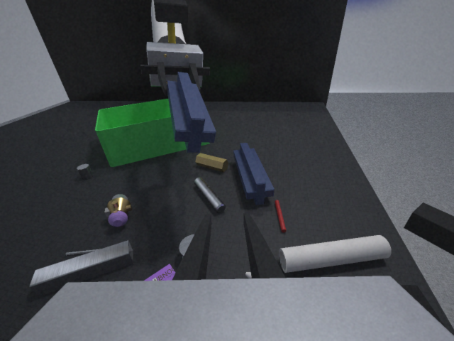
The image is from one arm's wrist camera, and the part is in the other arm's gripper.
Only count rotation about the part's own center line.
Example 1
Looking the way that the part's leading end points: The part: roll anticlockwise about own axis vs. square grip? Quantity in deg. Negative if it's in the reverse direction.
5.8

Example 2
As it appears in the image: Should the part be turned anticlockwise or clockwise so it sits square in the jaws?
anticlockwise
